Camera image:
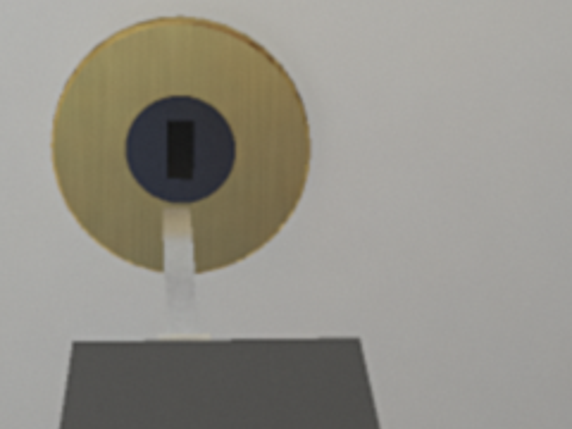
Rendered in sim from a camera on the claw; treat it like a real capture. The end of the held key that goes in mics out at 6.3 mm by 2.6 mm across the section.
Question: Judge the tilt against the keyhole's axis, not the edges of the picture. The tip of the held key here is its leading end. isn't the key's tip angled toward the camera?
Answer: yes
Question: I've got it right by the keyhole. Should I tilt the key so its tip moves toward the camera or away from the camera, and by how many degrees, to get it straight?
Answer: Tip away from the camera, 4°
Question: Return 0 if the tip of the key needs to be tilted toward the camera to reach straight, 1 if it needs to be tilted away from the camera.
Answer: 1
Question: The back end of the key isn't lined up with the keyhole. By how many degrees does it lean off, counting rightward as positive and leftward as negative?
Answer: +2°
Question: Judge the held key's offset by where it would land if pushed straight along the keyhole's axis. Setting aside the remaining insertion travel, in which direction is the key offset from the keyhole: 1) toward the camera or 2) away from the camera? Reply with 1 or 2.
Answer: 1
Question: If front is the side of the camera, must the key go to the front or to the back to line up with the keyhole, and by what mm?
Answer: To the back, 1.5 mm.
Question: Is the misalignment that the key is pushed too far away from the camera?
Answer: No
